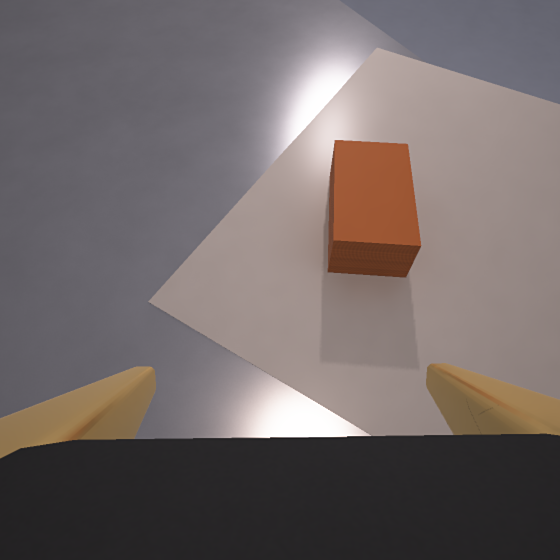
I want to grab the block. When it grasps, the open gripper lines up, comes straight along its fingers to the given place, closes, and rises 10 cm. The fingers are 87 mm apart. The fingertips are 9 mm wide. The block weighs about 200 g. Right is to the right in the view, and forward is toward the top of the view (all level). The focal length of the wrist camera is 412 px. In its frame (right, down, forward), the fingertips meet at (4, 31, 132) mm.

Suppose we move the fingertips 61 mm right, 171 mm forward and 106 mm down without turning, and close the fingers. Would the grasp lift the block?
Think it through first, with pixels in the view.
Open fingertips: (307, 207) and (421, 206)
Their height above the table: 20 mm
Way in: clear.
The fingers overlap it by 31 mm from their tips.
Width at the pads: 60 mm
Once gripped, the pads press on it about 5° from head-on.
Weight: about 200 g
Center of mass: (369, 206)
The pads can hold that.
Answer: Yes.
